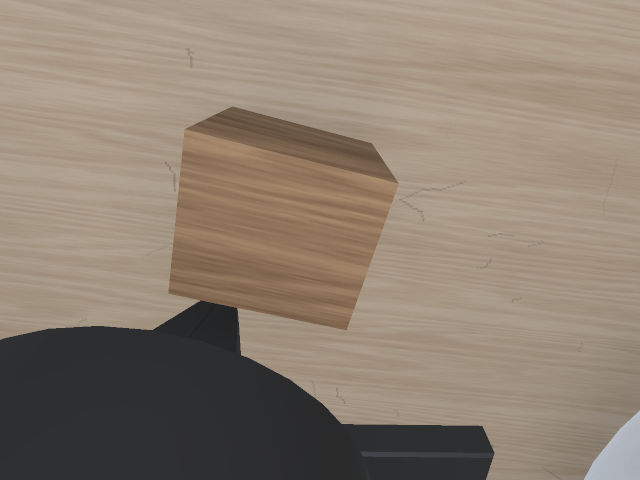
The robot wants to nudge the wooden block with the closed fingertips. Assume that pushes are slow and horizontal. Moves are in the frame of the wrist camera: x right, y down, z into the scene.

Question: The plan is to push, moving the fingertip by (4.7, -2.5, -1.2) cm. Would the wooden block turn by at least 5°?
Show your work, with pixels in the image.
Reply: The push goes from (225, 309) to (387, 223).
In the image, it goes mostly right.
The center of mass is at (284, 208). Projected to the push's height, it's at (286, 198).
The push's line passes below the center of mass.
Pushing right, below the center of mass, turns it counterclockwise.
Answer: Yes

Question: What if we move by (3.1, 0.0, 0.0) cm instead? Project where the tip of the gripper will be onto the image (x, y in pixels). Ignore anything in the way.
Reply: (329, 309)
